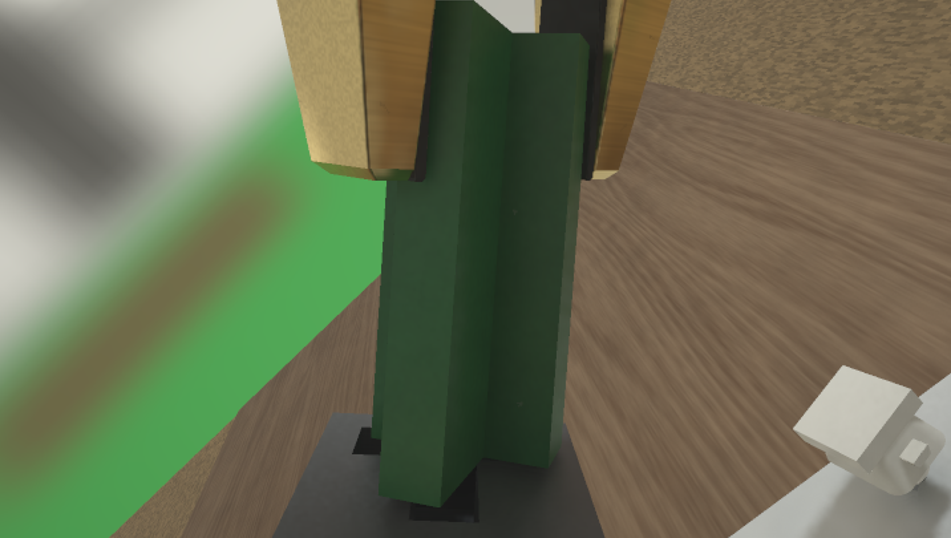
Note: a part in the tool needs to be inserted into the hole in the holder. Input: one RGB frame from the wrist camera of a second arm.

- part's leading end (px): [446, 462]
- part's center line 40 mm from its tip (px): [472, 82]
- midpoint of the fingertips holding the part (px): [485, 176]
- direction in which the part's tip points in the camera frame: [-0.07, 1.00, 0.05]

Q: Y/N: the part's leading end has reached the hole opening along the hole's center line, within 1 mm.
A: yes
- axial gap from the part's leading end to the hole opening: 0.8 mm
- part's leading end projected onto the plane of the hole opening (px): [446, 470]

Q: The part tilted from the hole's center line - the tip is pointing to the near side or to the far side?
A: near side

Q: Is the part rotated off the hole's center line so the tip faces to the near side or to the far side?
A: near side

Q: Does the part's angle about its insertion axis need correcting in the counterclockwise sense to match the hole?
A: Yes.

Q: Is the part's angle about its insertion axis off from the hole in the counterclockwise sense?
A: No.
